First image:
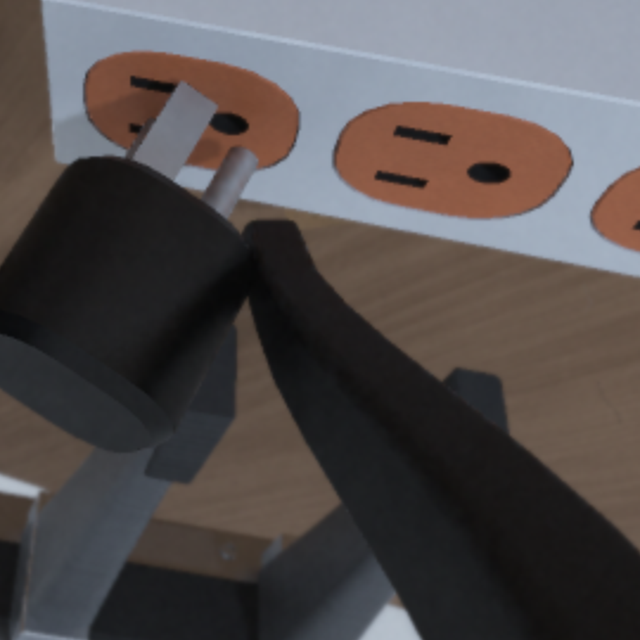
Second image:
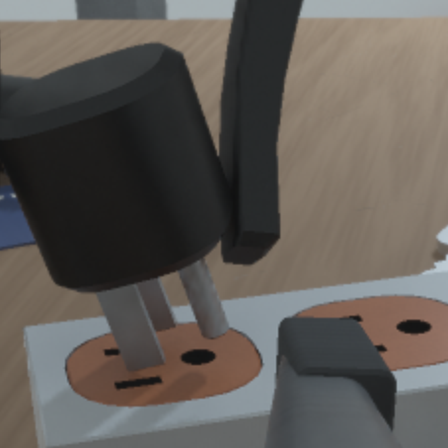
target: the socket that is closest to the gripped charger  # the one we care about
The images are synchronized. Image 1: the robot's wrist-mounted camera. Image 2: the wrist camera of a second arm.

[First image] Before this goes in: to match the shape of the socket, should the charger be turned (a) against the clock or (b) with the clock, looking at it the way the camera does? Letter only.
a
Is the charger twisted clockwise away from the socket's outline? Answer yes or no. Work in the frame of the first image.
Yes
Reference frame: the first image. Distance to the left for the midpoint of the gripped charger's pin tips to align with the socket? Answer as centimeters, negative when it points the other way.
0.37
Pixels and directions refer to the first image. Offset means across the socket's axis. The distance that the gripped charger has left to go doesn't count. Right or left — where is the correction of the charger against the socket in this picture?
Left
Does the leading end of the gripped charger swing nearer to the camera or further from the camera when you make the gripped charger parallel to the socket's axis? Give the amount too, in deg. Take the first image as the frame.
Nearer, 2 degrees
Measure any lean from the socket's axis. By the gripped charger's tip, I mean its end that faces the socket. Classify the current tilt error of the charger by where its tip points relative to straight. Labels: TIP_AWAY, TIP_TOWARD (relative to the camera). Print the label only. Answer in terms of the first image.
TIP_AWAY
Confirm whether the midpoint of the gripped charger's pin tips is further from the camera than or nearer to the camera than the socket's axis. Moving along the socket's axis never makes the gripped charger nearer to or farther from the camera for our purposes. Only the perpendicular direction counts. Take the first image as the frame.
Nearer
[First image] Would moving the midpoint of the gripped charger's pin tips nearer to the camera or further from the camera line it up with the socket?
Further
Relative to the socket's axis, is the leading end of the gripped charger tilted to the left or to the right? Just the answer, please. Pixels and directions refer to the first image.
Right
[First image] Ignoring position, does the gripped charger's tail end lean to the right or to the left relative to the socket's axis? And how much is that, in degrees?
Left, 16 degrees
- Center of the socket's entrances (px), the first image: (189, 116)
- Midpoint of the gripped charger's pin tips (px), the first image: (211, 131)
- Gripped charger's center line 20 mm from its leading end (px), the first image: (147, 239)
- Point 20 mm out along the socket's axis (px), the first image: (161, 235)
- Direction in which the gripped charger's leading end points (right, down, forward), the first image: [0.48, -0.77, 0.42]
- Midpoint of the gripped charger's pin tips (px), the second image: (183, 341)
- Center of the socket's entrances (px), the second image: (163, 361)
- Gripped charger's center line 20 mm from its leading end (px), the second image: (141, 233)
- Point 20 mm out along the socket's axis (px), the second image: (154, 247)
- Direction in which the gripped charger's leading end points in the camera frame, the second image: [0.32, 0.83, 0.45]
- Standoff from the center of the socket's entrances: 0.26 cm
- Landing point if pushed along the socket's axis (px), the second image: (184, 355)
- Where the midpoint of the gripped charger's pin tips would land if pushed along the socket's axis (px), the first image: (214, 116)
